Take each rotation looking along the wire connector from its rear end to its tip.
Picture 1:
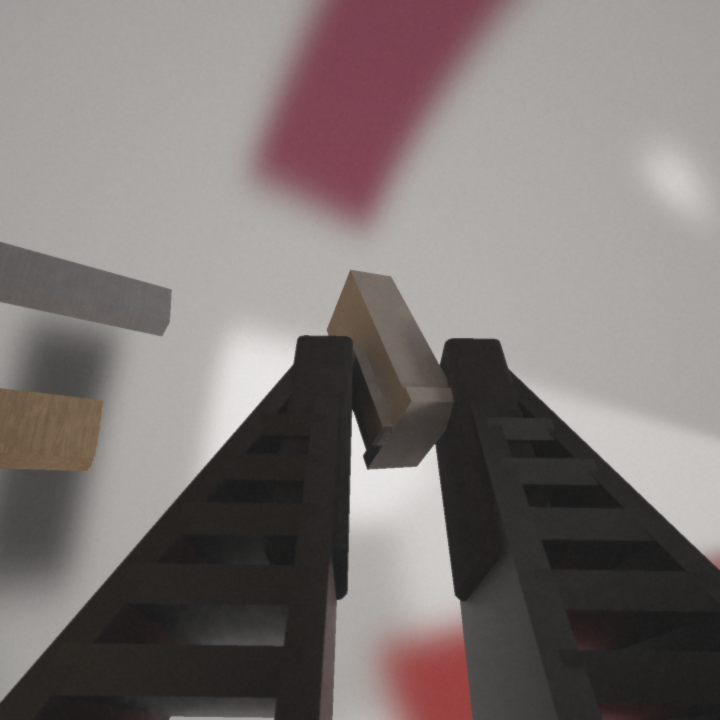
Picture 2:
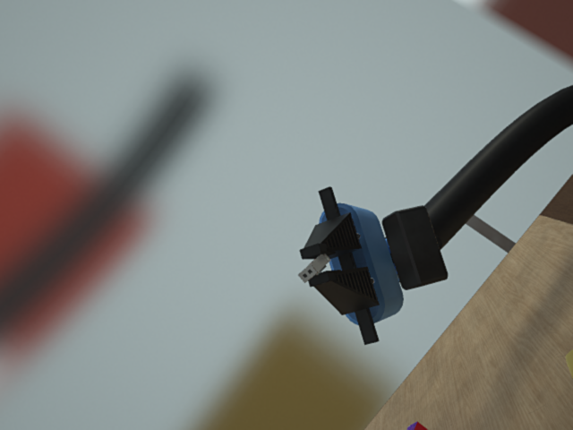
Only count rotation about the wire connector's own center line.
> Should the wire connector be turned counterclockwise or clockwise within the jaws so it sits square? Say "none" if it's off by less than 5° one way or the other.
Counterclockwise
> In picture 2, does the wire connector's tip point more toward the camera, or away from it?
Toward
